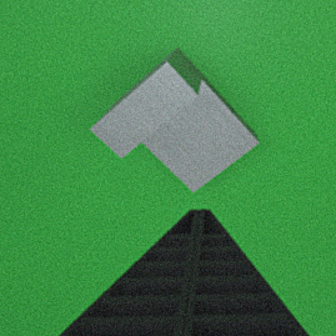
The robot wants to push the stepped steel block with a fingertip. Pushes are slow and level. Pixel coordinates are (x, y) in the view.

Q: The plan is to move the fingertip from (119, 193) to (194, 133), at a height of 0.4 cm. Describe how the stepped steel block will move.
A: It slides, and turns counterclockwise by about 35° (seen from above).
